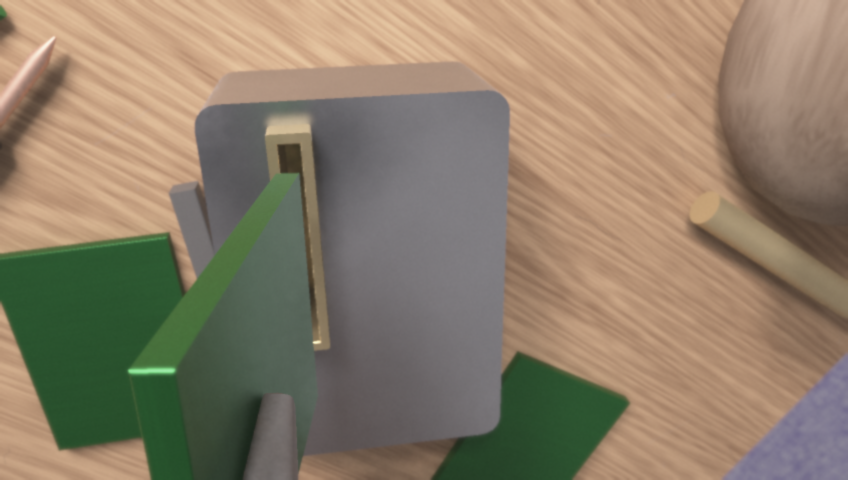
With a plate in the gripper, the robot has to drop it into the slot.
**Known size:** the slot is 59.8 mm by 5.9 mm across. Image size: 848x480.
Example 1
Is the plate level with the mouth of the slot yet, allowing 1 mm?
No
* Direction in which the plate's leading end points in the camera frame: [-0.01, -0.36, 0.93]
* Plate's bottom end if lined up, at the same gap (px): [298, 291]
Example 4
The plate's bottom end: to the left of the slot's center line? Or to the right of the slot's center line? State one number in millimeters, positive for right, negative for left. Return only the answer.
0
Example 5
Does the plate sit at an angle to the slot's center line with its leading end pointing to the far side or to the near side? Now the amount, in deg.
2° to the far side
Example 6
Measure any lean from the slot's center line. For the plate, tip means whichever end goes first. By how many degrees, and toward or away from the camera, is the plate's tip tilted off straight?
2 degrees, away from the camera.
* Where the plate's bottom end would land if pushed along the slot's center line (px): [299, 250]
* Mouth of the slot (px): [300, 250]
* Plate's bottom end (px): [298, 291]
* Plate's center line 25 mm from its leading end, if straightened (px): [296, 348]
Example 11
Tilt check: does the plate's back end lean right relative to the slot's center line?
No
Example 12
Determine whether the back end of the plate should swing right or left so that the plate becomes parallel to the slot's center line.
Right
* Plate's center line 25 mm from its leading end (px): [277, 344]
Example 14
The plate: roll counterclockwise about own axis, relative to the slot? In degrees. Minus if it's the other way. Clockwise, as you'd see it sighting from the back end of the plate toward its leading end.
-1
